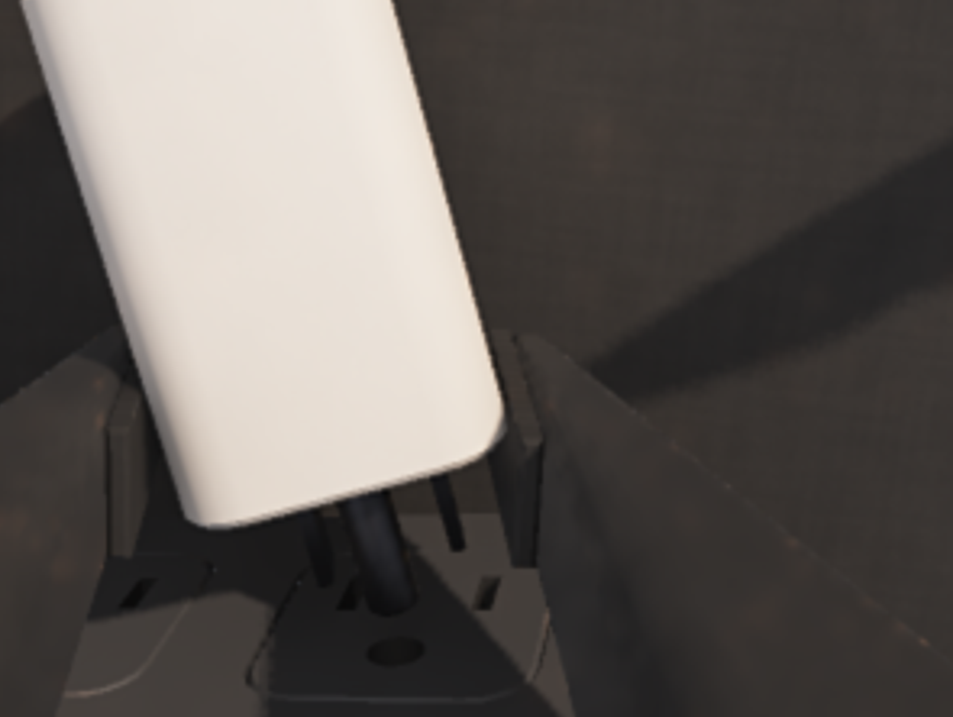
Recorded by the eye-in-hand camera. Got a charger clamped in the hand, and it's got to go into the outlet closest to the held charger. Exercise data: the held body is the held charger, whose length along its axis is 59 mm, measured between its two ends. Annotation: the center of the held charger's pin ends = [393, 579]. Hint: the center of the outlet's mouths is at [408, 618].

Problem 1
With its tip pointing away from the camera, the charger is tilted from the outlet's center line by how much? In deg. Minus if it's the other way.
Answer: -3.2
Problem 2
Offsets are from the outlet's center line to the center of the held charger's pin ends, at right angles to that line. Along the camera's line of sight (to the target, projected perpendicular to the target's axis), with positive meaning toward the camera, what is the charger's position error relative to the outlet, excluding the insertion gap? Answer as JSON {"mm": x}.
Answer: {"mm": -1.6}
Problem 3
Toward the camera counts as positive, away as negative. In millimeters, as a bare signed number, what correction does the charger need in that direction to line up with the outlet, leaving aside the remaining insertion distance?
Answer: 1.6
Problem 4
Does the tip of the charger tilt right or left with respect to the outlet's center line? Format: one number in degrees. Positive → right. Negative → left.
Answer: 8.8
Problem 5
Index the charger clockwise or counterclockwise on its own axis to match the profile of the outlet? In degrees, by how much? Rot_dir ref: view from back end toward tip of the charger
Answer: 13.7° clockwise
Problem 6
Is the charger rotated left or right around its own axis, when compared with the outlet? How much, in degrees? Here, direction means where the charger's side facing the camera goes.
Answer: 13.7° right
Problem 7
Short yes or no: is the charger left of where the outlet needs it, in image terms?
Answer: Yes
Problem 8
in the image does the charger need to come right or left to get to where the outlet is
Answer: right
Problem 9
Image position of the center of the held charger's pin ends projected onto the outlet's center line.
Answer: [404, 586]
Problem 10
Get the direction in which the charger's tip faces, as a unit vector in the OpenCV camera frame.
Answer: [0.27, 0.94, 0.18]
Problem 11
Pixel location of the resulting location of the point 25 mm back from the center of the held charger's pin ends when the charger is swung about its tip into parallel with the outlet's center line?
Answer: [361, 317]
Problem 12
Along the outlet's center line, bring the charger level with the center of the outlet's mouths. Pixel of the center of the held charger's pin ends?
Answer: [397, 611]
